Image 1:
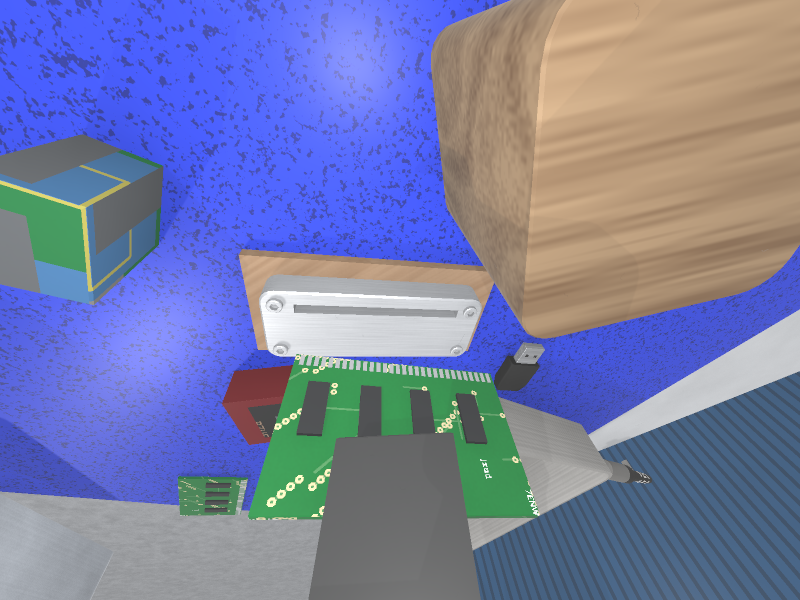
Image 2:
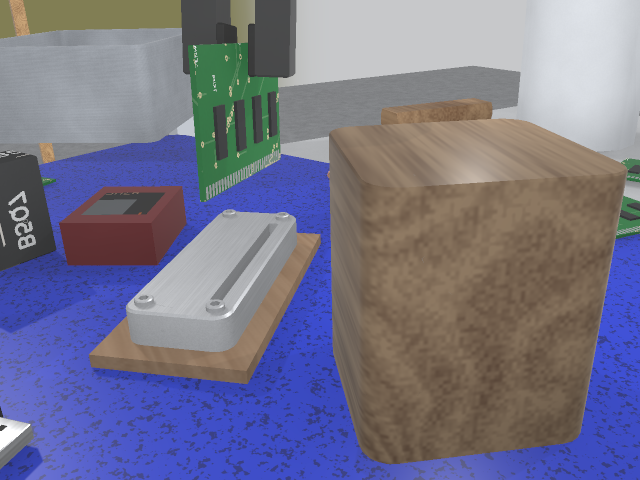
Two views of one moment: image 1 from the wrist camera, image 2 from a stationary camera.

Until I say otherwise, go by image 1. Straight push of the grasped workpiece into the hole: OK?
No. Swing the grasped workpiece's tail end 4° right, pivoting on its leading end. Turn it 4° counterclockwise, as seen from its tail end. Move the grasped workpiece 4.2 mm left and 1.7 mm farther from the camera. Then guide it straight in.

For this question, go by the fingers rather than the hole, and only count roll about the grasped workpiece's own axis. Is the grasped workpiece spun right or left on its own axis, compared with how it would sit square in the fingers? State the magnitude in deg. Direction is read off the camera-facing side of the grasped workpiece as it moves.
14° right
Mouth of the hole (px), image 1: [380, 311]
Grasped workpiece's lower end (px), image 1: [399, 365]
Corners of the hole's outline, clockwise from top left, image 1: [293, 304], [458, 310], [456, 317], [294, 312]
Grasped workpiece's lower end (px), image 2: [246, 177]
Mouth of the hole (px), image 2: [248, 256]
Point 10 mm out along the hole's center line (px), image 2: [246, 229]
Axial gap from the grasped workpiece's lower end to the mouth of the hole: 29.7 mm
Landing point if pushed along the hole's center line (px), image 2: [252, 261]
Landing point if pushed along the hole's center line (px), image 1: [390, 307]
